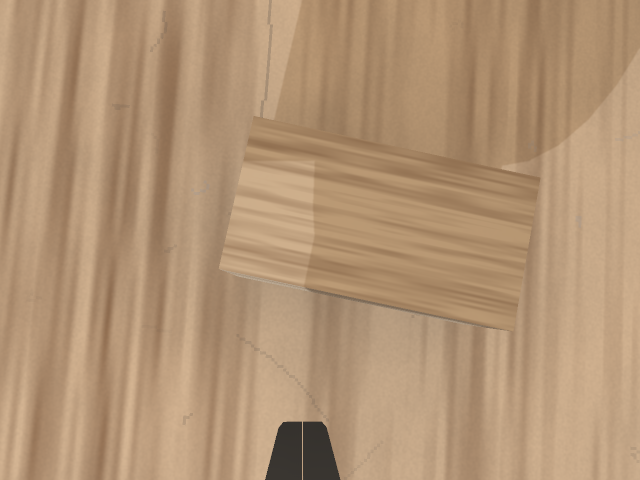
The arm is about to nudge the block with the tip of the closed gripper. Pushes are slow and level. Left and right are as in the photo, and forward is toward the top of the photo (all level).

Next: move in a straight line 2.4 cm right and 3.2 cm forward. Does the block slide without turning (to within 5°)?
No
